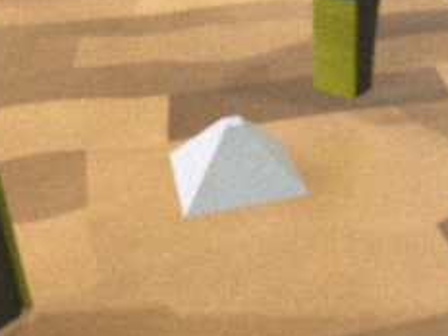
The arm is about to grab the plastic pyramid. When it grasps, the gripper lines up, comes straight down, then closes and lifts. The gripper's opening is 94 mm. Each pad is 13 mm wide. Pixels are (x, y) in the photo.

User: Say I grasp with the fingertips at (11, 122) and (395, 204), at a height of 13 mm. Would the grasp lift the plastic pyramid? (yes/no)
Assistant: no
